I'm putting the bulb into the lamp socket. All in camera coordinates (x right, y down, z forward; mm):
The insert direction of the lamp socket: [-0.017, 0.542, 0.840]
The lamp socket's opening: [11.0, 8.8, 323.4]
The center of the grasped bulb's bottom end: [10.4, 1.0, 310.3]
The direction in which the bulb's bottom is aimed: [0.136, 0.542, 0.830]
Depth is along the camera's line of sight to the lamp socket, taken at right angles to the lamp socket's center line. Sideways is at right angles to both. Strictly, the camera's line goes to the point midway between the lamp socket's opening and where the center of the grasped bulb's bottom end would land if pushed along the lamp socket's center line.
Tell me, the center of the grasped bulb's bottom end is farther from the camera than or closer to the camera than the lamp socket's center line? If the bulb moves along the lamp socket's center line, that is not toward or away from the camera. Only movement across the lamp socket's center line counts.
Closer
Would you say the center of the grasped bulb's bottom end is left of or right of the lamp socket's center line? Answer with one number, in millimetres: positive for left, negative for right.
1
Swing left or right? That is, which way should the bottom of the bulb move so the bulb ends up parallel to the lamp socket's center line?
Left
